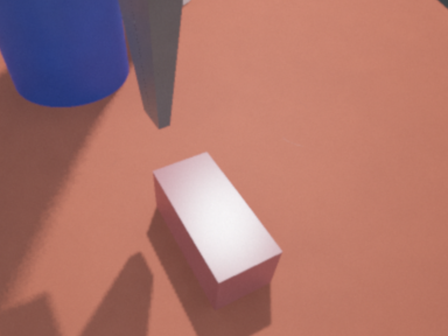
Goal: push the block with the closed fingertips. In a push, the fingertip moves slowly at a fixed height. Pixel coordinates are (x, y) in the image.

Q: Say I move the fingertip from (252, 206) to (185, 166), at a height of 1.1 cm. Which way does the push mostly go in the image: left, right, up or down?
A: left

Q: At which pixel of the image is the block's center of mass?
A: (210, 225)

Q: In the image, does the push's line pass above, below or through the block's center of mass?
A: Above it

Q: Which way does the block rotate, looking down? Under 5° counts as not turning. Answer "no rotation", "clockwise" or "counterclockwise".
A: counterclockwise
